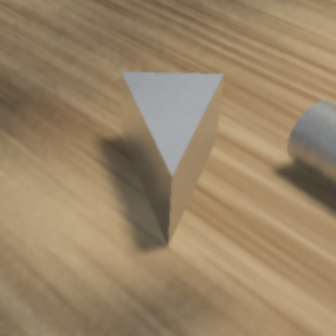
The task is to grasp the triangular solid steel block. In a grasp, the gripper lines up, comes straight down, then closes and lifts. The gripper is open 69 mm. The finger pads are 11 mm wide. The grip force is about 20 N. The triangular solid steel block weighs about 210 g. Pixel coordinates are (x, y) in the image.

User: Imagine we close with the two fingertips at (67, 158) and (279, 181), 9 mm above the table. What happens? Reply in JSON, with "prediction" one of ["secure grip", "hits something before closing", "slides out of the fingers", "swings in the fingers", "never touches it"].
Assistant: {"prediction": "secure grip"}
